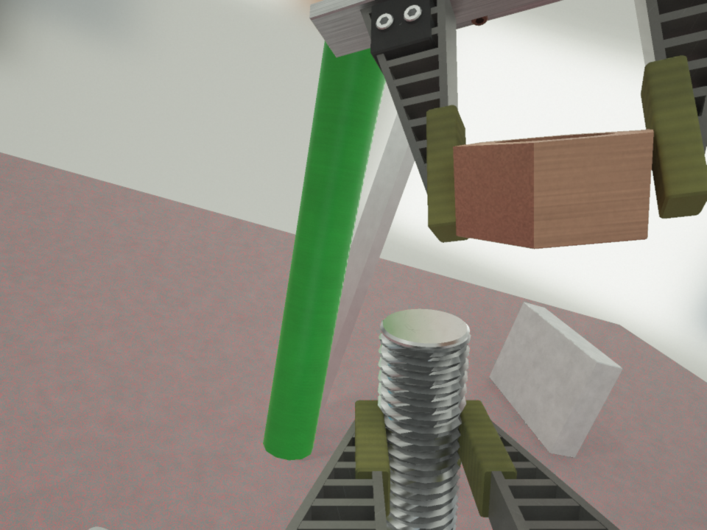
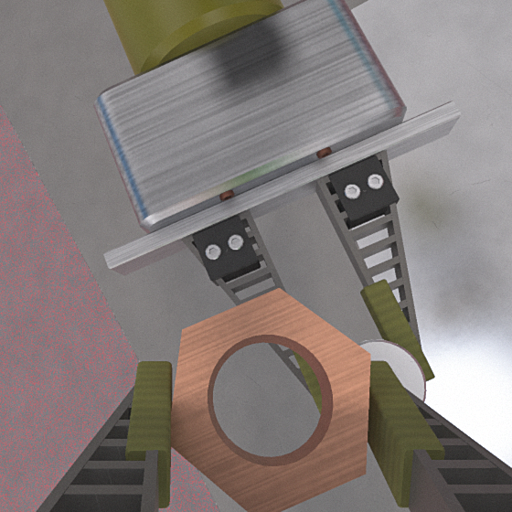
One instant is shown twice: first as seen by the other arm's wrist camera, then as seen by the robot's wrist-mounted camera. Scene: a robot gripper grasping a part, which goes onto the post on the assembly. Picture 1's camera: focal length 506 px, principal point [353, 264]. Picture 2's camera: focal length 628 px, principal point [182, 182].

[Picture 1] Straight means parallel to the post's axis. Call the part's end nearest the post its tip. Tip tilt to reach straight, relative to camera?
2° away from the camera.
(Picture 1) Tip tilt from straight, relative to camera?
2° toward the camera.
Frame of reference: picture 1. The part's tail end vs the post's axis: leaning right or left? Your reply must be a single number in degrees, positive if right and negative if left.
-6
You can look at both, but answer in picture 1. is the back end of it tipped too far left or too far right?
left
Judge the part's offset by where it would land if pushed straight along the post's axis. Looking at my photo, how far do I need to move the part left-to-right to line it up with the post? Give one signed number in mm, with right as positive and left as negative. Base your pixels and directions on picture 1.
-28.2 mm
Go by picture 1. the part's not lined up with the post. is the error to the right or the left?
to the right
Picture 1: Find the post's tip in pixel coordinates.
[424, 324]
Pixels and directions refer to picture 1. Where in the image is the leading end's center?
[551, 228]
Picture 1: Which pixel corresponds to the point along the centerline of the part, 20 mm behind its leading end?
[552, 139]
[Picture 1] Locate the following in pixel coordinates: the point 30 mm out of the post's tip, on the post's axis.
[429, 211]
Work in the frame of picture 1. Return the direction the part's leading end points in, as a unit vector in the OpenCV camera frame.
[0.09, 0.97, 0.24]
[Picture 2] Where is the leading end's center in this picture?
[266, 398]
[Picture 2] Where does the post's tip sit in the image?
[380, 384]
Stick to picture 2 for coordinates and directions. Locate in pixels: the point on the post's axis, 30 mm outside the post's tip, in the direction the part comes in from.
[393, 378]
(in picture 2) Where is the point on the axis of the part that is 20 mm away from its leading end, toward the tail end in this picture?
[269, 398]
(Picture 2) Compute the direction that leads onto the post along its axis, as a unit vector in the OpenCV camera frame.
[0.20, 0.34, 0.92]
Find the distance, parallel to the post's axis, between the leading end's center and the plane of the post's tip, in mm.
27.2 mm
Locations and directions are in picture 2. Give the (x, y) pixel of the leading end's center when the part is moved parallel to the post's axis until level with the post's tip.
[274, 400]
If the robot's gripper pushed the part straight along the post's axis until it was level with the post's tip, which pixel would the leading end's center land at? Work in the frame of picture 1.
[539, 335]
